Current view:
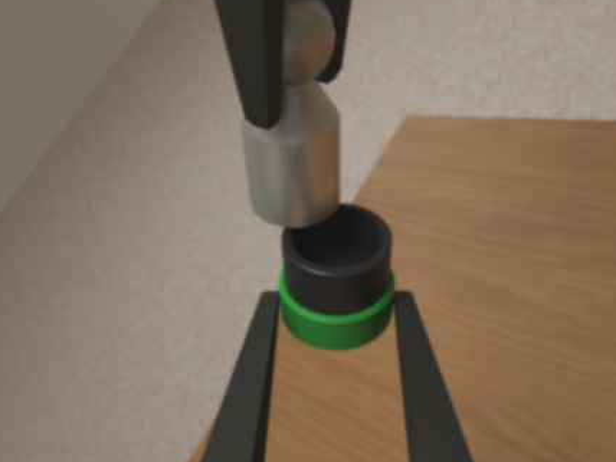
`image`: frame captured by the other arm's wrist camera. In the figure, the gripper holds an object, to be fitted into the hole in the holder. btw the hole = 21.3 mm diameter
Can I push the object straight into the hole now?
No. Move the object 9.3 mm right and 6.8 mm toward the camera. Then push it straight in.
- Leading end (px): (295, 200)
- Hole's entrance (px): (336, 235)
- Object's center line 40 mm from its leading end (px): (285, 29)
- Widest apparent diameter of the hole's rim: 92 px
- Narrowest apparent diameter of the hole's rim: 60 px
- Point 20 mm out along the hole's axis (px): (336, 162)
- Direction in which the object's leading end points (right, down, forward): [0.00, 0.71, 0.70]
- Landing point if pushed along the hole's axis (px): (296, 218)
